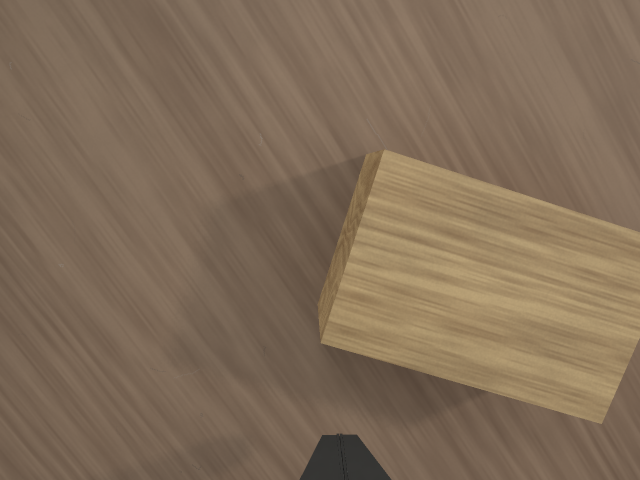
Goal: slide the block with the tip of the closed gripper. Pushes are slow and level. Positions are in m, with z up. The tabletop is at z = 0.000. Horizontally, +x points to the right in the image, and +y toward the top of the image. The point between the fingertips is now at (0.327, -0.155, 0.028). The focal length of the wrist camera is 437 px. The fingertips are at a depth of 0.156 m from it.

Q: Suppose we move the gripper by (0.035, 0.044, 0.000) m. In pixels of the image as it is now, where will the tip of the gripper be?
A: (443, 324)

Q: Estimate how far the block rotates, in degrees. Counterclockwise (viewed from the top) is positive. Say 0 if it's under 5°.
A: 0

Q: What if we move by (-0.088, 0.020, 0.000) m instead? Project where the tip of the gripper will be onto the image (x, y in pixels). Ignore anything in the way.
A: (85, 396)
